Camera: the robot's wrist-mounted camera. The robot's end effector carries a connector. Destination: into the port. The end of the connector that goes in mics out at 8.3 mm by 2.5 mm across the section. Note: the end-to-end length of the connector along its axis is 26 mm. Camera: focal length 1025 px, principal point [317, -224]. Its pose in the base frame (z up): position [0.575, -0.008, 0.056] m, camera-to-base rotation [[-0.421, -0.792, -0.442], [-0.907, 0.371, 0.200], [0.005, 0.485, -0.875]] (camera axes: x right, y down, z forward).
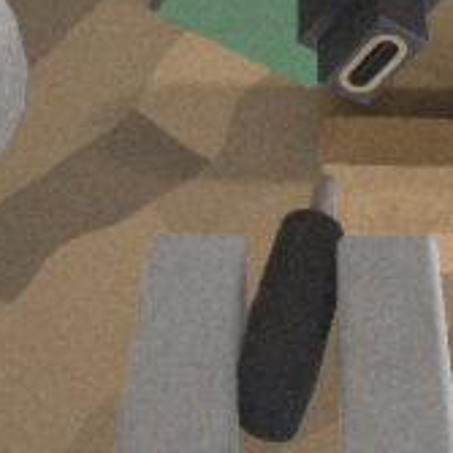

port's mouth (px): [372, 63]
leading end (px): [327, 200]
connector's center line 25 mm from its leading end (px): [269, 393]
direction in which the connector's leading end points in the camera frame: [0.22, -0.35, 0.91]
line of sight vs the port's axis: 44.8°
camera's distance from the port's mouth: 13.5 cm
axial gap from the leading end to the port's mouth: 16 mm
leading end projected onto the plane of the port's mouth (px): [325, 97]
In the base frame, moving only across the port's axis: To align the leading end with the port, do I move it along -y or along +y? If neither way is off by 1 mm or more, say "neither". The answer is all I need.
-y
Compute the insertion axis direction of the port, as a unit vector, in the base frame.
[0.00, 0.00, -1.00]
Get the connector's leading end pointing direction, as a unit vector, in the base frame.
[-0.22, -0.15, -0.96]
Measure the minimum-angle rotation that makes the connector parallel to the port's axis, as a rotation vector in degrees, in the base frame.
[9, -13, 0]
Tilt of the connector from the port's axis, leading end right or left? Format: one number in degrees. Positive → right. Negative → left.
12.9
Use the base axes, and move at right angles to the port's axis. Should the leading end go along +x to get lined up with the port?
yes
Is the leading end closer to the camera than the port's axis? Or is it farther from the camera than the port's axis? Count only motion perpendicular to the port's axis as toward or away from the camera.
farther
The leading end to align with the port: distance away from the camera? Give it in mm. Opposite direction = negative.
-6
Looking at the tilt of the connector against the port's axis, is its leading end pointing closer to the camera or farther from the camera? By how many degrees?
farther, 8.8°
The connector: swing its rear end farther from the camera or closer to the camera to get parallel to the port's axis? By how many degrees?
farther, 8.8°
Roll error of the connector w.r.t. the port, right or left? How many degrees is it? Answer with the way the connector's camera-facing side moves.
left, 34.2°
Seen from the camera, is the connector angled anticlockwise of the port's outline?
Yes
